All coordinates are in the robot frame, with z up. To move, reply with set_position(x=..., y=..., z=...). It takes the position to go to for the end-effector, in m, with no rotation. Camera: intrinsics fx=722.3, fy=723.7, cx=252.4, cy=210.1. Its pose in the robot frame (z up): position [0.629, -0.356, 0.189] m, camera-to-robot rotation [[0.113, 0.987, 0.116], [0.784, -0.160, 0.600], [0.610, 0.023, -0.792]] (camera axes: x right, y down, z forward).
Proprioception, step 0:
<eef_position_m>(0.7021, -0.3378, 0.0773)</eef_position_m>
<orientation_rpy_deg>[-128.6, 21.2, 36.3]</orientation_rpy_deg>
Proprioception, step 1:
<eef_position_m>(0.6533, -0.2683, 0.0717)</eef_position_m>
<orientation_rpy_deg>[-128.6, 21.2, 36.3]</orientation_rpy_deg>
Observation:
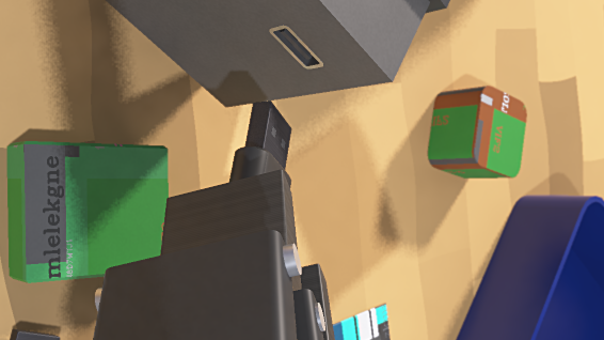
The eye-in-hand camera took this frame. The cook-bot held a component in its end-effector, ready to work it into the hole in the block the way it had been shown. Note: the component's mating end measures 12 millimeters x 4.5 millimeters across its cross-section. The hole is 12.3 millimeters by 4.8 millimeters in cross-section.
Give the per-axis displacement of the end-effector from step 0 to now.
(-0.0488, 0.0695, -0.0056)
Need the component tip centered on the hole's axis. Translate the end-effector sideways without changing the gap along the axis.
set_position(x=0.6524, y=-0.2693, z=0.0694)
